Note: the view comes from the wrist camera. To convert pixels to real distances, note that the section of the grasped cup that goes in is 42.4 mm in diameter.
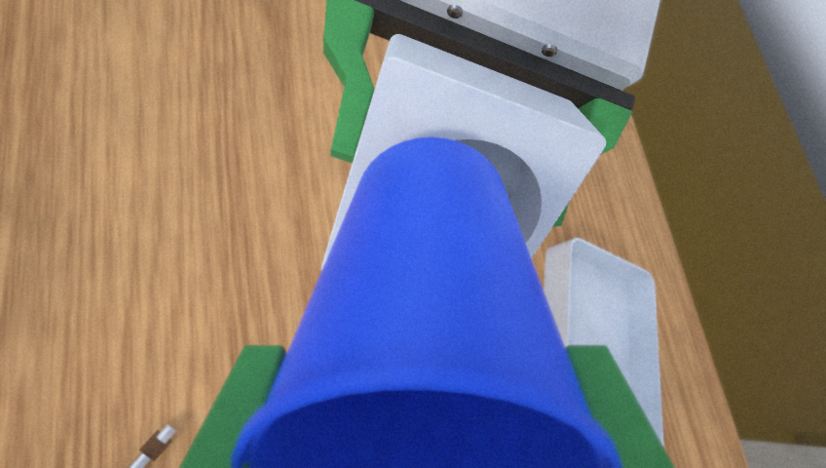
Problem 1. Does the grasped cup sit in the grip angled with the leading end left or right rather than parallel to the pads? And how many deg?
Right, 1.7°
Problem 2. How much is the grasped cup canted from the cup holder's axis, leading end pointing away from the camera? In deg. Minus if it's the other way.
-1.4
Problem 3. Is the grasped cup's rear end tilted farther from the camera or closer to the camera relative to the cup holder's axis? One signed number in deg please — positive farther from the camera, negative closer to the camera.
1.4
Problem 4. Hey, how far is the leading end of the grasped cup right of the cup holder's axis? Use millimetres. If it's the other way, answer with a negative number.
-9.5
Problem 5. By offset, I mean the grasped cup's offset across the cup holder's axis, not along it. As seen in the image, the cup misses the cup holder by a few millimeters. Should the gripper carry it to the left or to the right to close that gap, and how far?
To the right, 9.5 mm
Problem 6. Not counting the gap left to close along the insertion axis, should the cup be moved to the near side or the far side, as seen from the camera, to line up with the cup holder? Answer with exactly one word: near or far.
far
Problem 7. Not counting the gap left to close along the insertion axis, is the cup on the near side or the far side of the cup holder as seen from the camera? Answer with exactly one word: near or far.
near
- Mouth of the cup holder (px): [462, 213]
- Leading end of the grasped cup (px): [430, 207]
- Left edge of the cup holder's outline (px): [386, 220]
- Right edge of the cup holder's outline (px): [541, 205]
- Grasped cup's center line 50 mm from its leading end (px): [427, 349]
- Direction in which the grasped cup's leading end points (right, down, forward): [0.04, -0.59, 0.80]
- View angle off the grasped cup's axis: 32.7°
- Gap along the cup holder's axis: 12.3 mm
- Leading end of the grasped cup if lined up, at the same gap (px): [465, 234]
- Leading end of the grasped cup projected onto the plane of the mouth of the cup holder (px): [429, 186]
